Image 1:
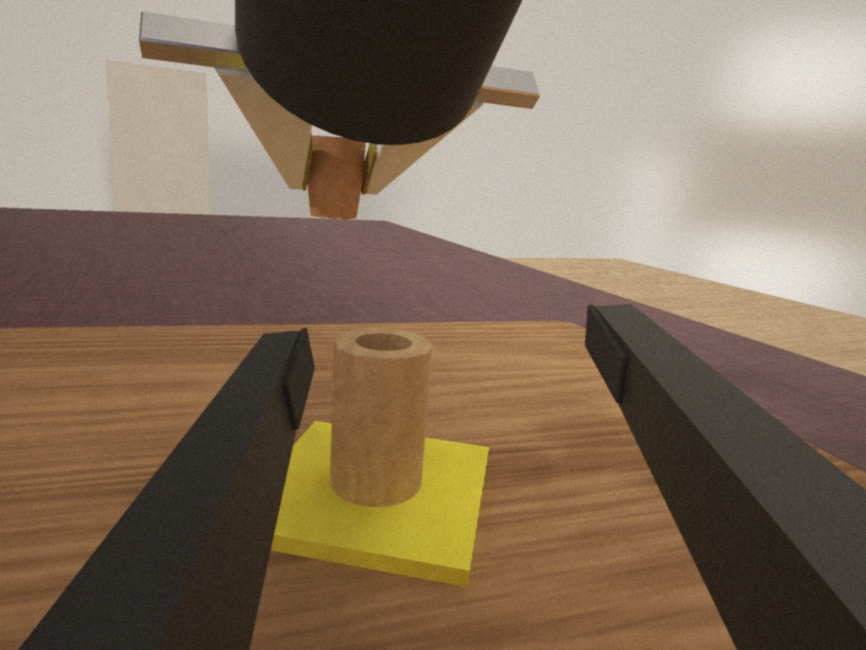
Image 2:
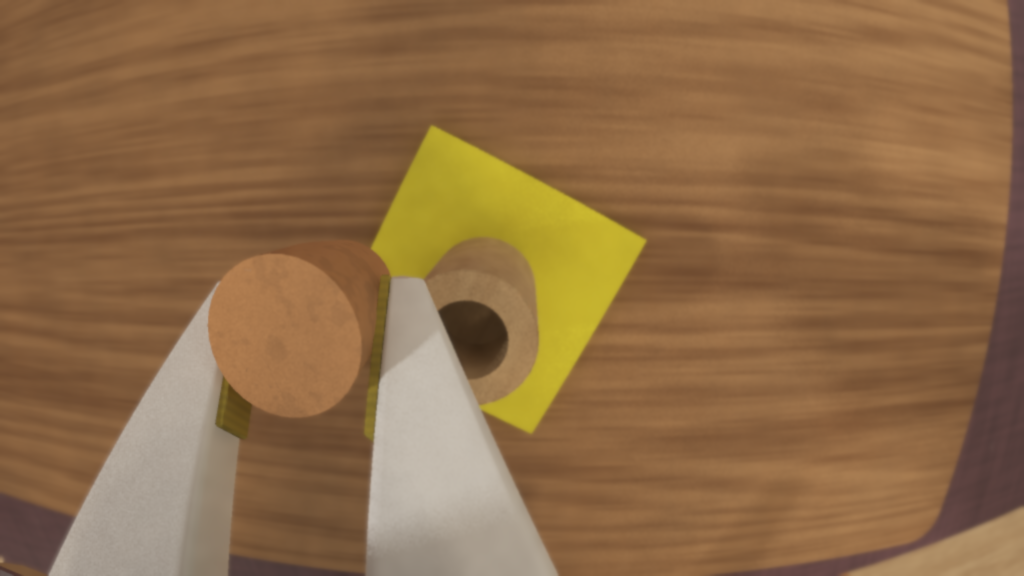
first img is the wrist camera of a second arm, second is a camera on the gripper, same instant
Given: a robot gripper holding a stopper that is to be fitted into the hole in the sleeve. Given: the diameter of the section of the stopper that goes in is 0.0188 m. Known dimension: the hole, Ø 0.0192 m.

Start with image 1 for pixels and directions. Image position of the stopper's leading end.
(333, 216)

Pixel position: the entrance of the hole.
(383, 341)

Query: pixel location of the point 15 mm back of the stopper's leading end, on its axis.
(335, 171)

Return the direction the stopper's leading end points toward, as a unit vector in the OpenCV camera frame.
[-0.08, 0.96, 0.25]

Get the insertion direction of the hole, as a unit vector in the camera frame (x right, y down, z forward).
[-0.08, 0.96, 0.26]

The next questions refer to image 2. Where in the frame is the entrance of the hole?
(466, 340)

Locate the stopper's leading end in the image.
(345, 289)

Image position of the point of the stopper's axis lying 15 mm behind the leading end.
(312, 314)

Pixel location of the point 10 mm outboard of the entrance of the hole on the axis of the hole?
(462, 355)

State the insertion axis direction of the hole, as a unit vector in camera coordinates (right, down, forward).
[0.03, -0.23, 0.97]

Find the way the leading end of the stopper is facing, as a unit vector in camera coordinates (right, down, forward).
[0.02, -0.22, 0.97]

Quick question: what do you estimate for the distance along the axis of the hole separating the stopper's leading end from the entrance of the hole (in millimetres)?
39.0

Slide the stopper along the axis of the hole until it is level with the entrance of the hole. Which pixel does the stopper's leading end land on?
(398, 249)

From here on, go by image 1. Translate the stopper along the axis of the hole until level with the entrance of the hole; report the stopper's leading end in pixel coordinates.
(330, 324)

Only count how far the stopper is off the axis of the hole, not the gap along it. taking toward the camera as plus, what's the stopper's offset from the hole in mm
-18.0 mm

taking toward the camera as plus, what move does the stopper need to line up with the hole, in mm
+18.0 mm

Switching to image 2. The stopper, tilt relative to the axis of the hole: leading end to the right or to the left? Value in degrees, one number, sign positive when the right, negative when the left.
0
